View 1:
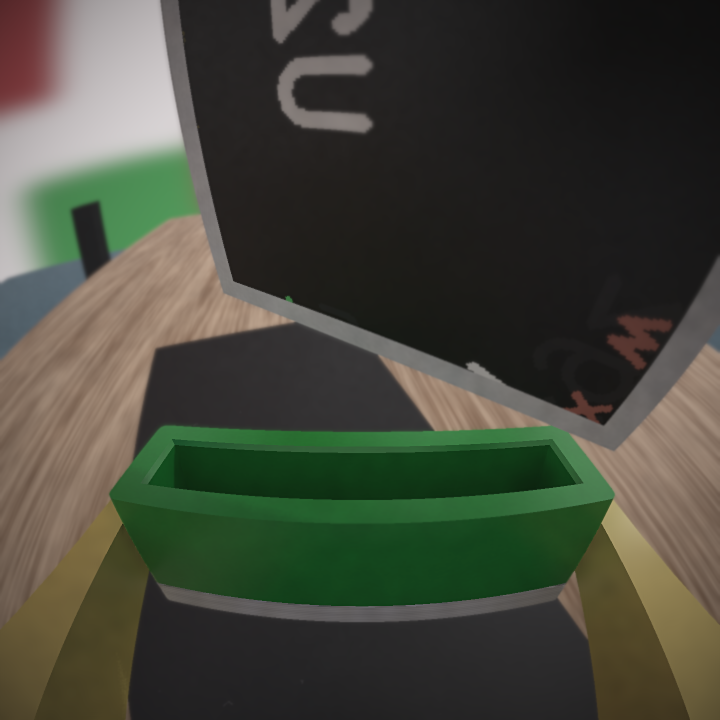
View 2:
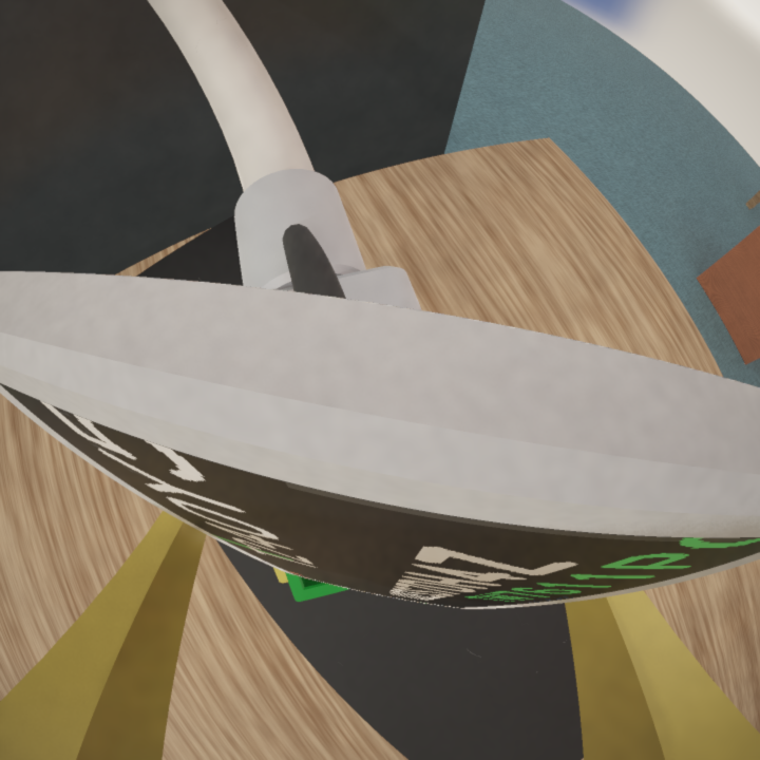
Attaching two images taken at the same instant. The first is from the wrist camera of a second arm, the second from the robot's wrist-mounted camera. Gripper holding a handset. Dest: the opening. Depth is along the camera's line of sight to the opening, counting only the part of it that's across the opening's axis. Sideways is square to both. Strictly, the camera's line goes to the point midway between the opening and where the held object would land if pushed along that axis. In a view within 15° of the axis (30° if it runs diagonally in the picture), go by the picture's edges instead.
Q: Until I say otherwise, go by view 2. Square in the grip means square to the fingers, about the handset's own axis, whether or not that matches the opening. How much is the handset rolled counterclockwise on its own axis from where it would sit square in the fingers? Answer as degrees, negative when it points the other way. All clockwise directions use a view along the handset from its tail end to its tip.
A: -10
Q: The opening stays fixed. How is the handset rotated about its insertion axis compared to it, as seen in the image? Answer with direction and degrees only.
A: clockwise 29 degrees
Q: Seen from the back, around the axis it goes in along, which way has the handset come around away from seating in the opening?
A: Clockwise
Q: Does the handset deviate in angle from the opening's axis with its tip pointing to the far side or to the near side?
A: far side
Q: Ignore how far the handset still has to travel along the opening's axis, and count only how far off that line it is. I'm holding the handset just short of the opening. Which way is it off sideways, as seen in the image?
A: Left.
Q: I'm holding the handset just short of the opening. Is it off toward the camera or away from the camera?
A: It's off away from the camera.
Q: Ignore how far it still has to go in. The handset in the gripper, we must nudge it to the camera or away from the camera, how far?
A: To the camera, 4.4 mm.
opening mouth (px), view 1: [362, 471]
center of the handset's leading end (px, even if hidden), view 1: [404, 349]
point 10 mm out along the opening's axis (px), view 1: [362, 413]
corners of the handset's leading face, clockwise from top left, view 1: [236, 297], [253, 282], [604, 417], [601, 444]
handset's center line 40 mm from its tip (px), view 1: [428, 23]
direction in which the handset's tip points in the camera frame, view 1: [0.01, 0.67, 0.75]
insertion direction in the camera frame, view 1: [0.00, 0.93, 0.38]
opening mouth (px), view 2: [384, 552]
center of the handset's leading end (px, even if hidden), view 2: [378, 584]
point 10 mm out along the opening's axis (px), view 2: [388, 560]
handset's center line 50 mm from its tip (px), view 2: [379, 571]
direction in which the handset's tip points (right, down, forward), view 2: [-0.01, 0.55, 0.84]
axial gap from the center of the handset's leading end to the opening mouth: 17.3 mm
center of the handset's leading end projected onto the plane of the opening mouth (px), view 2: [372, 568]
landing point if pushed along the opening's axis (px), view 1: [398, 451]
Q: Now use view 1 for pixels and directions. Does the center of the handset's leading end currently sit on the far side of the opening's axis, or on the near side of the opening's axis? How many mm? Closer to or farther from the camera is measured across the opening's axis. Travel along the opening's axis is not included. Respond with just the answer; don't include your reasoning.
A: far side, 5.3 mm
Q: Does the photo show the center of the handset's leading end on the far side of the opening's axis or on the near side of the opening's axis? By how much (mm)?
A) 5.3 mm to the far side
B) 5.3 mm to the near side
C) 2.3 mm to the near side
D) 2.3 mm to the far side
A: A
